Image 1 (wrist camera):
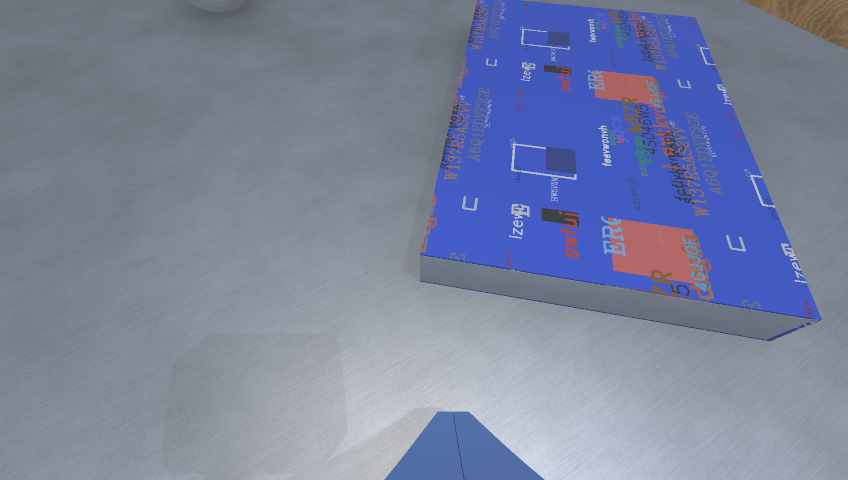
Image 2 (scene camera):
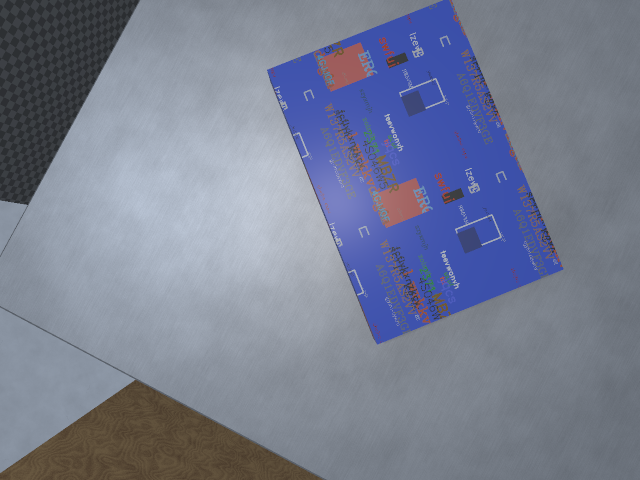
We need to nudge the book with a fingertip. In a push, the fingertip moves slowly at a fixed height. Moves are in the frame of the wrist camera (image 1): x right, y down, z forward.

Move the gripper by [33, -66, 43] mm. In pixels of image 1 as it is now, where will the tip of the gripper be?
[520, 224]

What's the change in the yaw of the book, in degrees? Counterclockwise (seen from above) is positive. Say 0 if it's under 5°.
0
